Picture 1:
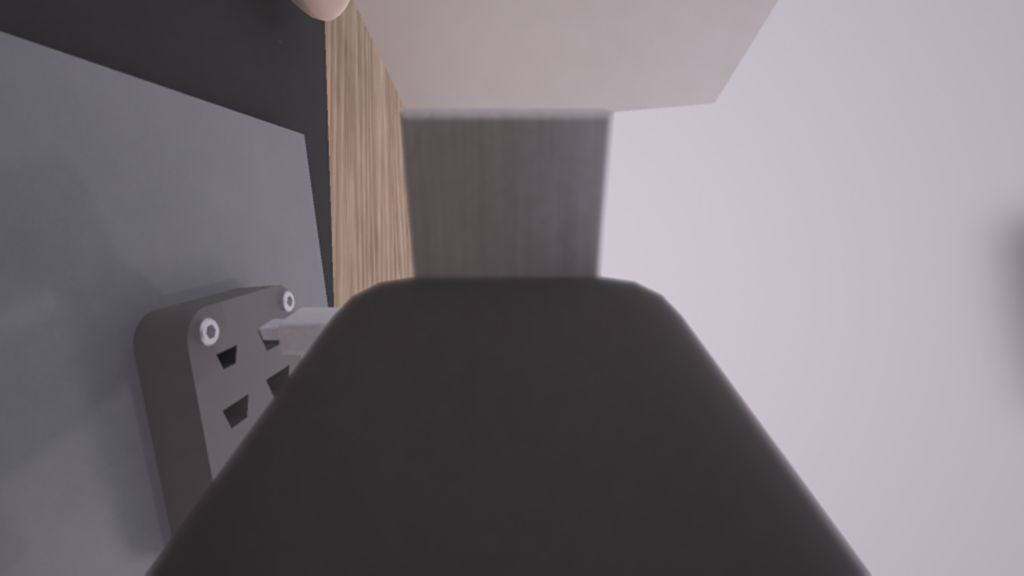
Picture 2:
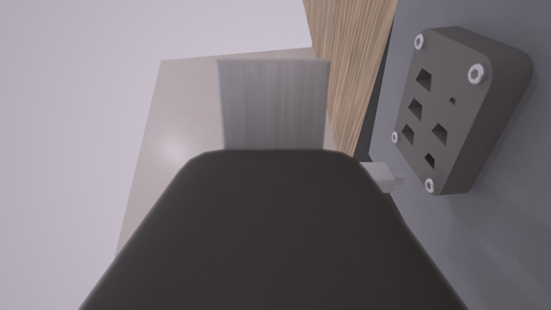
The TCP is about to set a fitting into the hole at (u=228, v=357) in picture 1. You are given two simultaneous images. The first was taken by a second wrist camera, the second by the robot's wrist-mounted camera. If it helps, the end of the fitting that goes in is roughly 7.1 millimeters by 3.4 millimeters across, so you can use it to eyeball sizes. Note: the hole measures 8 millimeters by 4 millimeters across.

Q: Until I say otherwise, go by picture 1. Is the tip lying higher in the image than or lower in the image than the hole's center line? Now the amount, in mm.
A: higher, 6 mm
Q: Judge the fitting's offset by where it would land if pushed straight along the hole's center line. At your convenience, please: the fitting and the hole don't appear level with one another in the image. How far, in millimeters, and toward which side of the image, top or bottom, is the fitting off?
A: Toward the top, 6 mm
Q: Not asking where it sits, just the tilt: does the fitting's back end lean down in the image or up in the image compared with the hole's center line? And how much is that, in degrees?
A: down, 4°
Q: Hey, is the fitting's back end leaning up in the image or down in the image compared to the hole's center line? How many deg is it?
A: down, 4°
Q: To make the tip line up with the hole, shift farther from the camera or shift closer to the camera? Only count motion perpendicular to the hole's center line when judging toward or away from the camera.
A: farther
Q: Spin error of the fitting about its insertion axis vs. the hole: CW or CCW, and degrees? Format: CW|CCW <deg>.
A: CCW 5
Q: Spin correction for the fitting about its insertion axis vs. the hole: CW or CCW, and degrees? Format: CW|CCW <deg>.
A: CW 5
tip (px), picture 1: (266, 330)
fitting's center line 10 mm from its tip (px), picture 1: (308, 330)
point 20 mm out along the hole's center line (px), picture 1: (307, 352)
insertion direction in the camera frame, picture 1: [-1.00, 0.07, 0.04]
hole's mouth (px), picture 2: (430, 159)
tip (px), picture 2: (401, 177)
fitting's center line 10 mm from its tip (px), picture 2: (379, 177)
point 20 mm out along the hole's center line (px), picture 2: (384, 163)
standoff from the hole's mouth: 12 mm
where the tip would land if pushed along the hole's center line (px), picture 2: (428, 174)
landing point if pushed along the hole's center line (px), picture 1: (217, 333)
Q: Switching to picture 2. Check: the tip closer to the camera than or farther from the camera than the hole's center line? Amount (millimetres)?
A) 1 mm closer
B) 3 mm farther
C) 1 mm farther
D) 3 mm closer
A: B
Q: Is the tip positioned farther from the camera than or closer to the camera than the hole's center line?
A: farther
